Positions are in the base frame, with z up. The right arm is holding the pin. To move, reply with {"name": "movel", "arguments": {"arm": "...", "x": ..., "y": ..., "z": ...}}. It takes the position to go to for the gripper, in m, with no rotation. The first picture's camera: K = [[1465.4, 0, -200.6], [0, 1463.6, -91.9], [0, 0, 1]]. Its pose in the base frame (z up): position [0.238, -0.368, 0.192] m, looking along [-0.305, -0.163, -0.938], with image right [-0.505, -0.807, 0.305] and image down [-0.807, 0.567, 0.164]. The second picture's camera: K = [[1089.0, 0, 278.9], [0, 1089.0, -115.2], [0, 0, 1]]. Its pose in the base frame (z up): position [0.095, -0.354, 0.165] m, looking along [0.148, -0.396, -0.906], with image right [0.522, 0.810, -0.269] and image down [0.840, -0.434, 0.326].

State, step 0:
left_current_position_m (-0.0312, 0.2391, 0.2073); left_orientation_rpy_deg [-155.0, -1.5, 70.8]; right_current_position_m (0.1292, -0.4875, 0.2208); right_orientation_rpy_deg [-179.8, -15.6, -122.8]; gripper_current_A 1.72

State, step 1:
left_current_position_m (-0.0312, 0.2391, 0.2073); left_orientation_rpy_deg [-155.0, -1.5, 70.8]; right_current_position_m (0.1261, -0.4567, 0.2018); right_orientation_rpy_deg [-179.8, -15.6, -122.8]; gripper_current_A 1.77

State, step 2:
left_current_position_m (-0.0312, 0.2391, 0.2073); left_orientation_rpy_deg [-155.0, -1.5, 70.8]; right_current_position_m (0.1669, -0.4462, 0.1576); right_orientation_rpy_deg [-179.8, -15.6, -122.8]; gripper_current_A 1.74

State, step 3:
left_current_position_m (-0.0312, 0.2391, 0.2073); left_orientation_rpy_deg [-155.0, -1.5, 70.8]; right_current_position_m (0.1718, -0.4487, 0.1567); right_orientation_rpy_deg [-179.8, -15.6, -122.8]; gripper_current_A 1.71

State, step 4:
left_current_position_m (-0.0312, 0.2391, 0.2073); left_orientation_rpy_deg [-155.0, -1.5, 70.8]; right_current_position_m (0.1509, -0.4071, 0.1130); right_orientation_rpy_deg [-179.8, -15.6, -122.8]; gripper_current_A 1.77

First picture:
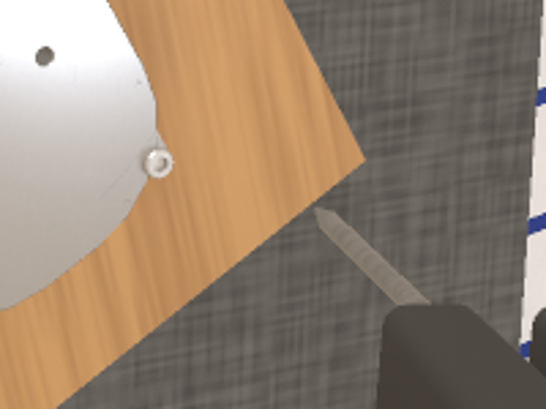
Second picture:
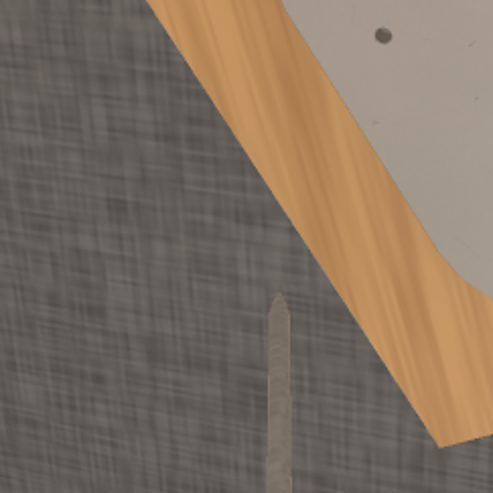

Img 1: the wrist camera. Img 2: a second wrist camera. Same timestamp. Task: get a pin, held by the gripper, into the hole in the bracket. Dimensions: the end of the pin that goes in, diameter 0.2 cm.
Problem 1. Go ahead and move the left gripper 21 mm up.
{"name": "movel", "arguments": {"arm": "left", "x": -0.0312, "y": 0.2391, "z": 0.2283}}
